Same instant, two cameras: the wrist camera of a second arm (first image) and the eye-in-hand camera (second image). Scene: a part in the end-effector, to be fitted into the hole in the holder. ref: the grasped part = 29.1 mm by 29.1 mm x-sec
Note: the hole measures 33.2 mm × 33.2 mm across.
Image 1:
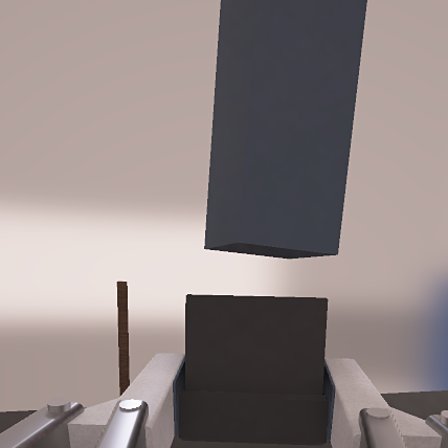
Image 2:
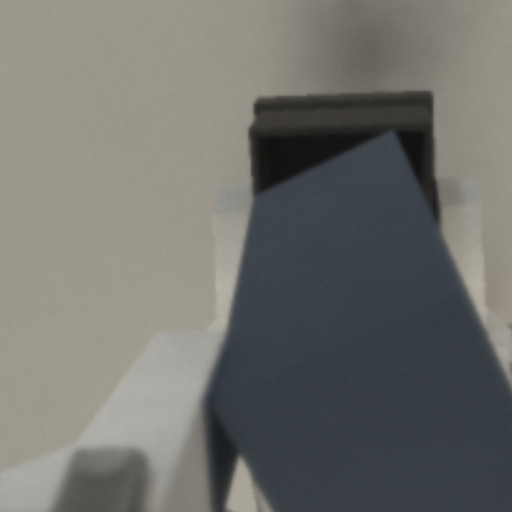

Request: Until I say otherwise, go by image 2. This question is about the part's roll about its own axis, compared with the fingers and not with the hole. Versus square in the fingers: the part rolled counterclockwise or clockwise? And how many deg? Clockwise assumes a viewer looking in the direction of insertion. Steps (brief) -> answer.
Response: Across its leading end, its midline runs from (287, 263) to (425, 198)
Square in the fingers, that would run from (280, 234) to (431, 227)
So it's rolled about 23° counterclockwise
Answer: 23° counterclockwise
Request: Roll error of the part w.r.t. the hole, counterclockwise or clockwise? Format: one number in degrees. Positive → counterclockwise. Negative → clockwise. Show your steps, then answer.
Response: Across its leading end, its midline runs from (287, 263) to (425, 198)
Matched to the hole, that would run from (279, 234) to (431, 227)
So it's rolled about 23° counterclockwise
Answer: 23
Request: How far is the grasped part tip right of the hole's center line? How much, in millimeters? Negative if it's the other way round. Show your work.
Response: Leading end at (355, 231), hole at (343, 215)
Gap along the axis ≈ 12.6 mm
Pushed straight in, it lands at (356, 216)
Its miss has a component of 13.2 px right
Scale that way ≈ 4.95 px/mm
Offset = 13.2 / 4.95 = 2.7 mm
Answer: 2.7
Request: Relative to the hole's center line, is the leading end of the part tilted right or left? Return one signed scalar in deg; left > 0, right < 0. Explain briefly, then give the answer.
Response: Leading end at (355, 231)
50 mm back along its center line: (369, 310)
If it were straight, that would be at (350, 310)
The difference has a component of 18.6 px right
At about 6.65 px/mm, that's 18.6 / 6.65 = 2.8 mm
Its back end leans asin(2.8 / 50) = 3° that way, so its leading end points left
Answer: 3
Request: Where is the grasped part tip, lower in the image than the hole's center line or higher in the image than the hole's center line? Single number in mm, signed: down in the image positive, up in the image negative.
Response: 0.0
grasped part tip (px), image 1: (267, 251)
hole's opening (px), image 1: (256, 296)
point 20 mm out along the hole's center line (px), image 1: (258, 224)
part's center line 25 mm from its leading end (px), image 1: (275, 159)
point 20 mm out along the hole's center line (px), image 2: (340, 240)
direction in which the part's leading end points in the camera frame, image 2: [-0.02, -0.35, 0.94]
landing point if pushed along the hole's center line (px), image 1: (265, 296)
